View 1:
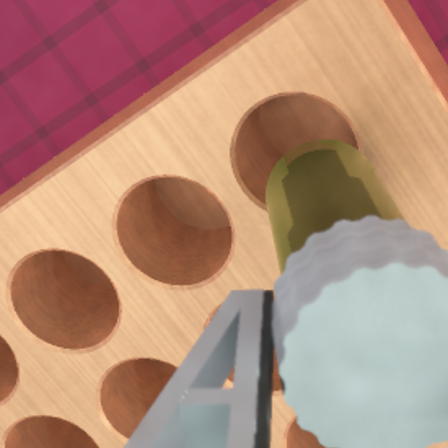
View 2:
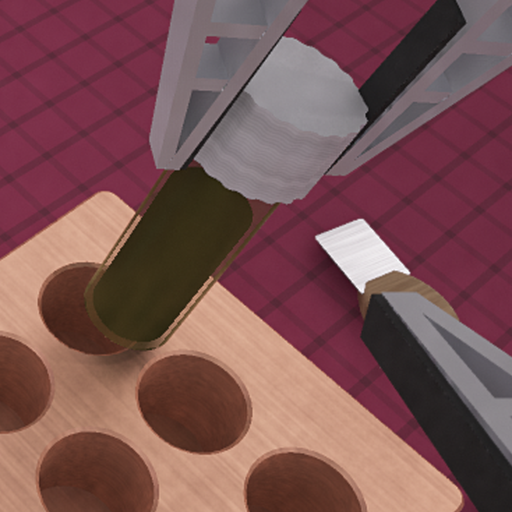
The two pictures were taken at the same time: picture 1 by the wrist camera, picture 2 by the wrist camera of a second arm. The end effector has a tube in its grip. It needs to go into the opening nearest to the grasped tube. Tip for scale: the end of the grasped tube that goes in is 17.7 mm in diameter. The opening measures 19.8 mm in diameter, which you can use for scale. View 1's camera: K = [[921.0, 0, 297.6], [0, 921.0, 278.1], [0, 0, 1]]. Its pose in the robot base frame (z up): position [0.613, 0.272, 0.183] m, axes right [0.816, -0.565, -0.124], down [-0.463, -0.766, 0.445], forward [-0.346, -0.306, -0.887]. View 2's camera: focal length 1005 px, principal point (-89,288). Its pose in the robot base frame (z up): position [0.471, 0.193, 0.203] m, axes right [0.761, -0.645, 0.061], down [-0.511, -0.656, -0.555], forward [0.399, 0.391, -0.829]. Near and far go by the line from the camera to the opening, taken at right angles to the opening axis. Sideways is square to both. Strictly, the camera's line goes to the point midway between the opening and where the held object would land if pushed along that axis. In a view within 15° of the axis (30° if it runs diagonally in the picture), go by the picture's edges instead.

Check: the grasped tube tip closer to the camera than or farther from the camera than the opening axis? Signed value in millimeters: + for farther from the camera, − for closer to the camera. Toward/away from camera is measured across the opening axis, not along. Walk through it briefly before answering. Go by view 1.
View 1: tip at (321,193), opening at (295,157)
View 2: tip at (126,313), opening at (93,307)
Let g be the gap along the axis, d the offset away from view 1's camera, and s the offset to the right in view 1
s ≈ 5.6 mm
In view 1 it looks 3.6 mm out along the axis: 0.35 g + 0.94 d - 0.05 s = 3.6
In view 2 it looks 1.1 mm out along the axis: 0.58 g - 0.8 d + 0.17 s = 1.1
Solving: g = 3.9 mm, d = 2.7 mm
Answer: 2.7
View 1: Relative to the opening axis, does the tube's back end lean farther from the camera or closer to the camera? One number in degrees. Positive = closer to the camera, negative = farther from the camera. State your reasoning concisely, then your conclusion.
Tip at (321,193)
50 mm back along its center line: (378,337)
If it were straight, that would be at (274,362)
The difference has a component of 49.8 px closer to the camera
At about 8.07 px/mm, that's 49.8 / 8.07 = 6.2 mm
Its back end leans asin(6.2 / 50) = 7° that way, so its tip points farther from the camera
Answer: 7
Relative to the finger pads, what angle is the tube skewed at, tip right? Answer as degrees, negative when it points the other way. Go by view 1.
-6
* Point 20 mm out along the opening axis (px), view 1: (277,205)
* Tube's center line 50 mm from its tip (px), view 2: (273,115)
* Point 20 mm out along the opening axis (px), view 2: (117,245)
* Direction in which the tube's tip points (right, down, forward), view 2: [-0.27, 0.60, 0.75]
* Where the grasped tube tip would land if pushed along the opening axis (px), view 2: (121,325)
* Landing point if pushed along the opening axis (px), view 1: (324,184)
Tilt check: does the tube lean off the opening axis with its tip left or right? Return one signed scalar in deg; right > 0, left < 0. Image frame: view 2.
-9
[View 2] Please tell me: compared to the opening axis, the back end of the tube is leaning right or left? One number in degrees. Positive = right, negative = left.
9
